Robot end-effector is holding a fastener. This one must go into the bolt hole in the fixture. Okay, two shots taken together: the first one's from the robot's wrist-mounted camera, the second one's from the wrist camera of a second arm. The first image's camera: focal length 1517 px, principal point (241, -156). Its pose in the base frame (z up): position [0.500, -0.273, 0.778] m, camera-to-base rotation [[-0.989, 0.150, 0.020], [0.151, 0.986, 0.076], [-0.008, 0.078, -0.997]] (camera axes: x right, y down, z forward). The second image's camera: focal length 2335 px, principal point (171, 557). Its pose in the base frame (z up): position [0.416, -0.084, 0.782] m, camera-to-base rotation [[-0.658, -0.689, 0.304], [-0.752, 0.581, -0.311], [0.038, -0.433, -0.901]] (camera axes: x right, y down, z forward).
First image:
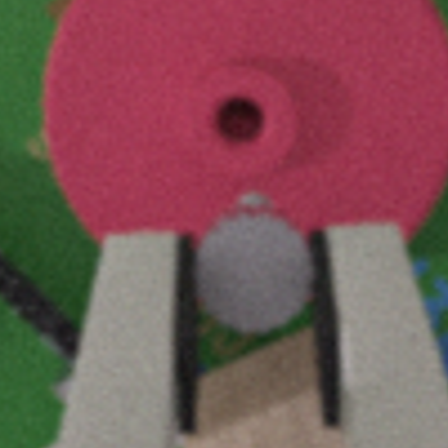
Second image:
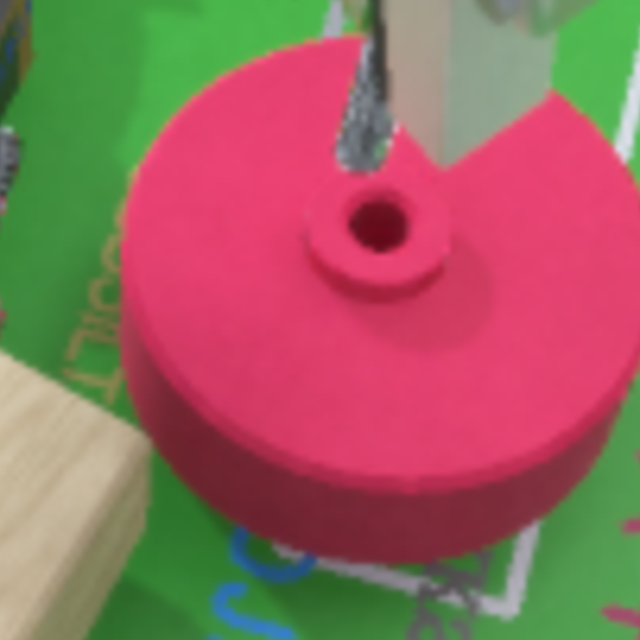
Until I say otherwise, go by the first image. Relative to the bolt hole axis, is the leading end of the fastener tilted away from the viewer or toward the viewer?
Away
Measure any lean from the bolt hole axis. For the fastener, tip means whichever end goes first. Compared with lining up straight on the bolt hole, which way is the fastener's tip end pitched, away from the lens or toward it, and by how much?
Away from the lens, 5.5°
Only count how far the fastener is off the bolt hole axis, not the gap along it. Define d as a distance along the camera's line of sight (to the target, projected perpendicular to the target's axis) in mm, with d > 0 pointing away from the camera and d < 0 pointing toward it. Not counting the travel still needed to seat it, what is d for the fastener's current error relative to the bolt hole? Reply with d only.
7
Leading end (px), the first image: (254, 213)
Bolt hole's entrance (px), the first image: (241, 123)
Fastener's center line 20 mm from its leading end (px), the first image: (254, 249)
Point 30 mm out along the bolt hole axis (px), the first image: (239, 181)
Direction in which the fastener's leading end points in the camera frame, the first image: [0.01, 0.02, 1.00]
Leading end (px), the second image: (359, 155)
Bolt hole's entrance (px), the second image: (380, 220)
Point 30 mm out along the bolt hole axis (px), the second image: (414, 63)
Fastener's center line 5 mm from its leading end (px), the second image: (368, 126)
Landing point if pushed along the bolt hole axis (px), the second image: (339, 260)
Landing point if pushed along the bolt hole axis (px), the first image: (254, 169)
